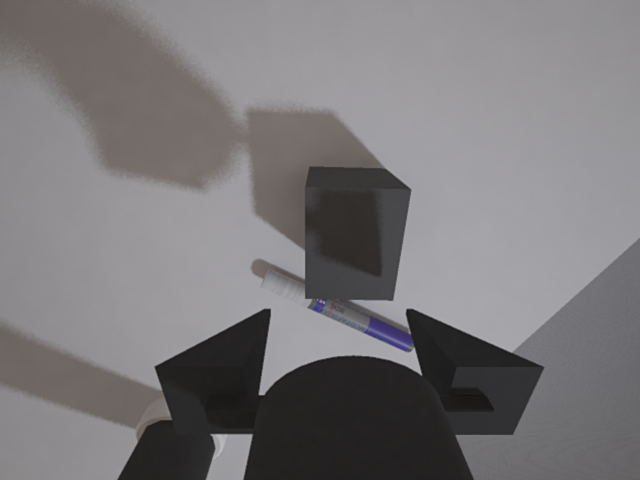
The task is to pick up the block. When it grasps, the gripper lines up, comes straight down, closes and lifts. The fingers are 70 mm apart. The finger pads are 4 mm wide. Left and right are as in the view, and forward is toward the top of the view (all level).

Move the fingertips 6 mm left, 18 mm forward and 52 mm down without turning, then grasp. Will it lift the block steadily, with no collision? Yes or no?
No

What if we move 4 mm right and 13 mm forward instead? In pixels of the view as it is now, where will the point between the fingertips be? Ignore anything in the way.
(346, 289)

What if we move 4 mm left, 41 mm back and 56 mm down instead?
(327, 306)
